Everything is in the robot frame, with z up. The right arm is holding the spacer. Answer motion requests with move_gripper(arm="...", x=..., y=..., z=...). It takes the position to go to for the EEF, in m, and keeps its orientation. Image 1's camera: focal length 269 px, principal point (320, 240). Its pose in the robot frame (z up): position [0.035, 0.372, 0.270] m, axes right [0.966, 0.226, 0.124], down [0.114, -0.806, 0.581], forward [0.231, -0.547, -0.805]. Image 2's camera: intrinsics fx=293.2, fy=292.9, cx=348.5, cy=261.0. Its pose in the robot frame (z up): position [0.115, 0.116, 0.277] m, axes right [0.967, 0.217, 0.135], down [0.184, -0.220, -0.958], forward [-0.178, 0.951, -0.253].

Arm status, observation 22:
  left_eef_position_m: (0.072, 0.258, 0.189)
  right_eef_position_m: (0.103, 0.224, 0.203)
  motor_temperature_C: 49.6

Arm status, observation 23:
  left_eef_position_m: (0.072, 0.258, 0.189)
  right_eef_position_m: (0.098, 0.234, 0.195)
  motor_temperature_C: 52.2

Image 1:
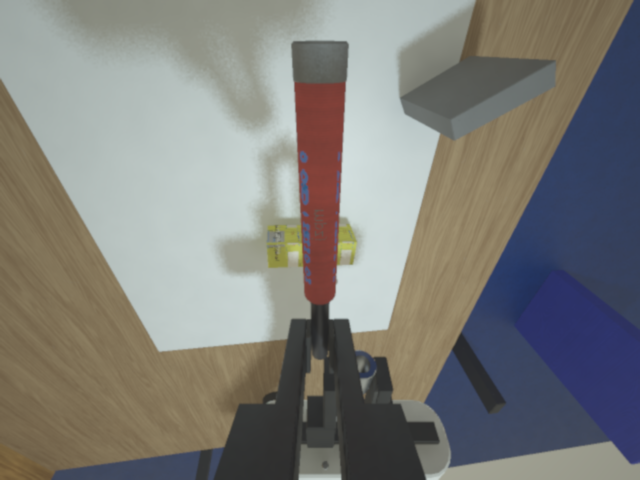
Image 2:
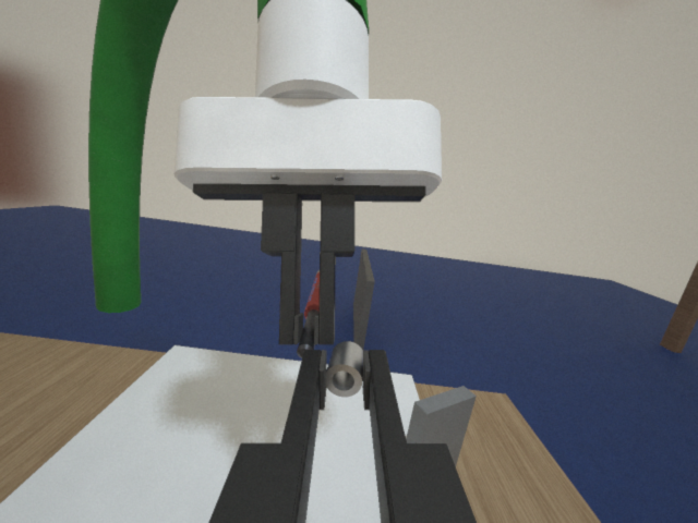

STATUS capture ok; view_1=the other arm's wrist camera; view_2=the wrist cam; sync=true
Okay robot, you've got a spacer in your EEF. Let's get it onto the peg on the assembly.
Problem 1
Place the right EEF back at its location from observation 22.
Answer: move_gripper(arm="right", x=0.103, y=0.224, z=0.203)
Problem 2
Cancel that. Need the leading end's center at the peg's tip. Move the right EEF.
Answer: move_gripper(arm="right", x=0.075, y=0.235, z=0.190)
